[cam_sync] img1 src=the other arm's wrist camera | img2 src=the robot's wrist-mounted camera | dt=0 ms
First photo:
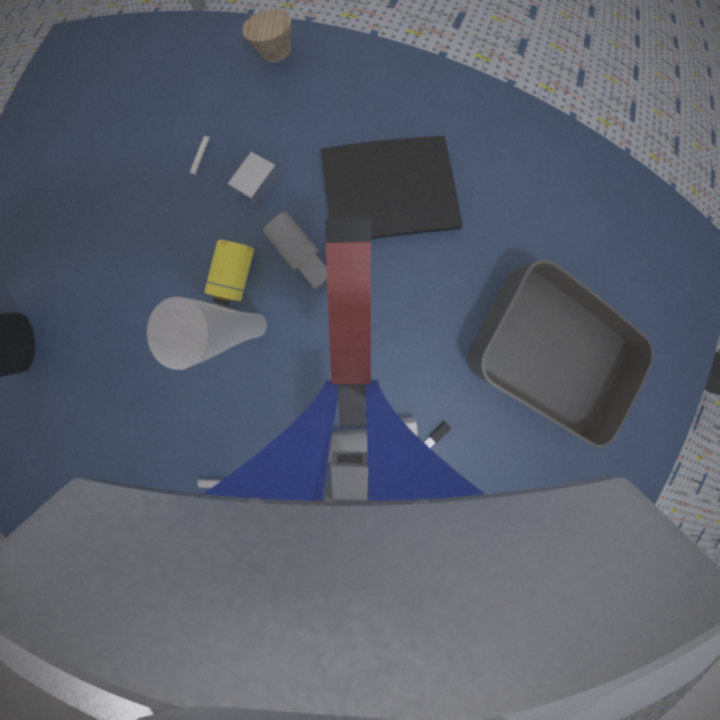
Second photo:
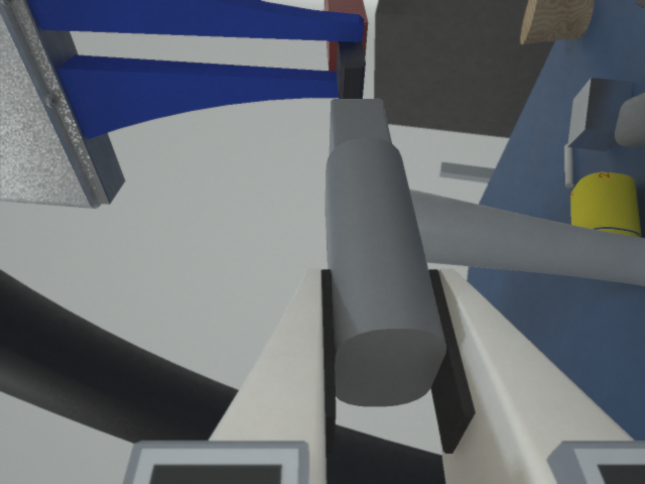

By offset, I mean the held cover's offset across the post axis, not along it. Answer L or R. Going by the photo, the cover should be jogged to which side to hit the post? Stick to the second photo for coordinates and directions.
R

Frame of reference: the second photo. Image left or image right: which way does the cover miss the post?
Image left

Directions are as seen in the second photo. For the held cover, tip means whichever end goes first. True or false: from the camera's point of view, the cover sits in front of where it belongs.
False

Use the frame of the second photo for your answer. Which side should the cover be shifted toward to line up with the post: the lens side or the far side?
the lens side

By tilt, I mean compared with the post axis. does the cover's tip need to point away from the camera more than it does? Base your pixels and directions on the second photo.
yes

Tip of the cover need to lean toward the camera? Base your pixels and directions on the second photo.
No

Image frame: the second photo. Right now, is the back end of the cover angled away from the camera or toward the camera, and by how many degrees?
Away from the camera, 2 degrees
